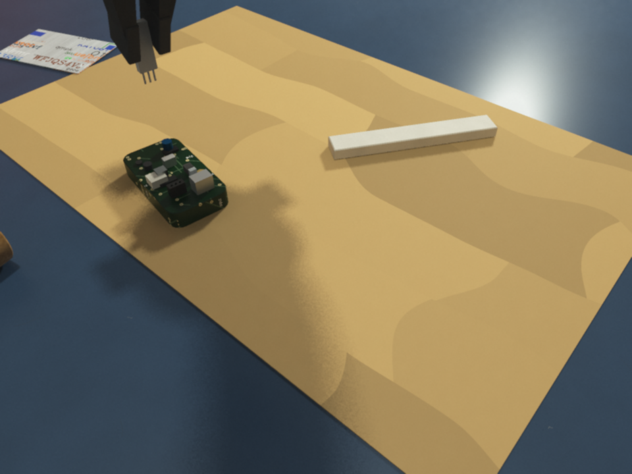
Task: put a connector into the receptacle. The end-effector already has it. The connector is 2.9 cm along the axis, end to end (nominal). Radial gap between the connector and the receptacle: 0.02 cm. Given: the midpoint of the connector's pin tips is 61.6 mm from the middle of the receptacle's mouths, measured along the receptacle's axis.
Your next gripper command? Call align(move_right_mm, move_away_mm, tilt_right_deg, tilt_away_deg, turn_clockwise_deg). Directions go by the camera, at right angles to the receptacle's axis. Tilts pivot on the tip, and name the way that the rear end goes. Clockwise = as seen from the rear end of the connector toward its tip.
align(0.1, -0.1, 0, 0, 0)
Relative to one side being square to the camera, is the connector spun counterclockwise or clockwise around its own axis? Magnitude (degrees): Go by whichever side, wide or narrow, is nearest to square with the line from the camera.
Unclear from this view: probably between 7° clockwise and 28° counterclockwise. I'd look again from closer, or from another side.
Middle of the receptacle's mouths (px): [175, 183]
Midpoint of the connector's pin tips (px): [150, 82]
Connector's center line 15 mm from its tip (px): [143, 51]
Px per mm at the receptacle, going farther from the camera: 1.1
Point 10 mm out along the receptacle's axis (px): [172, 169]
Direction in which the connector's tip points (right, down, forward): [0.00, 0.71, 0.70]
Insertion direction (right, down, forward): [0.00, 0.71, 0.71]
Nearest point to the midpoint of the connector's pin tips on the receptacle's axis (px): [150, 82]
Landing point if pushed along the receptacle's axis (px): [175, 183]
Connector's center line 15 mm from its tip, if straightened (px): [143, 51]
